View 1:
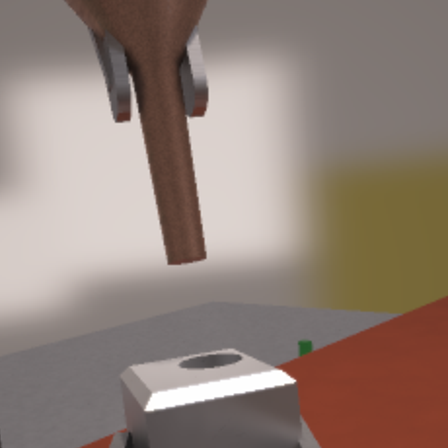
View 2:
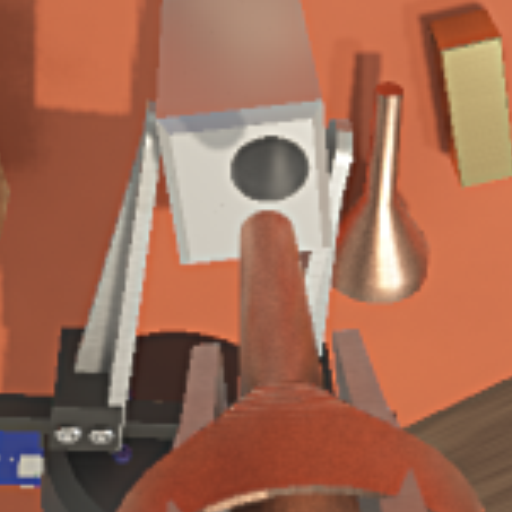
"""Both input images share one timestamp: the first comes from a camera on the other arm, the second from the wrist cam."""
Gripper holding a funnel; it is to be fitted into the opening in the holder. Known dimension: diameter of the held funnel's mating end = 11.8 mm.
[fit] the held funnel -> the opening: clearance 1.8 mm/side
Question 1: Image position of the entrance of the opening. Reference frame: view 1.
(210, 360)
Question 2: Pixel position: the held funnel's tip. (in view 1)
(187, 261)
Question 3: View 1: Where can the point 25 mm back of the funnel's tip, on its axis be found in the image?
(170, 158)
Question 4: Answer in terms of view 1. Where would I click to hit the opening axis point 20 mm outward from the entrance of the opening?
(200, 276)
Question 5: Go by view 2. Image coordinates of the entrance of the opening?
(269, 169)
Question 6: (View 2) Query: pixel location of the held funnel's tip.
(267, 234)
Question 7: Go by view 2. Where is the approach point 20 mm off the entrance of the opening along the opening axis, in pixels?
(277, 234)
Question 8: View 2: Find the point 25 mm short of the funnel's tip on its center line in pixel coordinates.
(275, 318)
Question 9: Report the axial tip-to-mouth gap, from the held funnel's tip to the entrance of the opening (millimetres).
23.9
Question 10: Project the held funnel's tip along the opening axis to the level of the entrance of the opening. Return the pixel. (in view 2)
(258, 156)
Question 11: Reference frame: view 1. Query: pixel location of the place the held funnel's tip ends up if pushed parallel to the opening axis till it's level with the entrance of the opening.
(199, 359)
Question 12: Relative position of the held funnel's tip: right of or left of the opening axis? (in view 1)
Left
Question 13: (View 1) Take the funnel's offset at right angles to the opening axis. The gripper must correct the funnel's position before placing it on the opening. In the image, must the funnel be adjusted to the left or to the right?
To the right
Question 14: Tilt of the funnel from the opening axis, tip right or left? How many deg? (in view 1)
3 deg right
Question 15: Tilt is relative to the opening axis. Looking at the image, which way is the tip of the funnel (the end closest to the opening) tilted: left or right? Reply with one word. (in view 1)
right
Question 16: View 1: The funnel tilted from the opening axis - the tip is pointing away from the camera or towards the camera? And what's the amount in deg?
8 deg towards
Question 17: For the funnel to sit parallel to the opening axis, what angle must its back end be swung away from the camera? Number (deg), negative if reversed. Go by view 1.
-8
